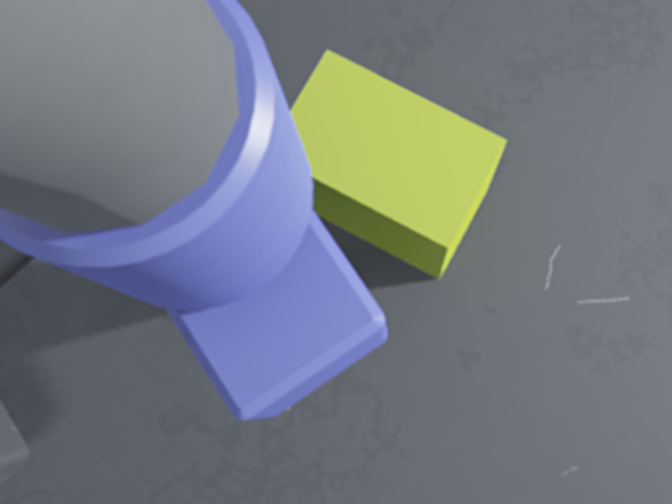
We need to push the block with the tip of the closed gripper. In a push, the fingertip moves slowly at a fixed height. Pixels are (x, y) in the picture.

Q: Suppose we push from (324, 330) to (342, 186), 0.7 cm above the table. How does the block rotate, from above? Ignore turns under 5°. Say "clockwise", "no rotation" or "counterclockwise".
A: clockwise
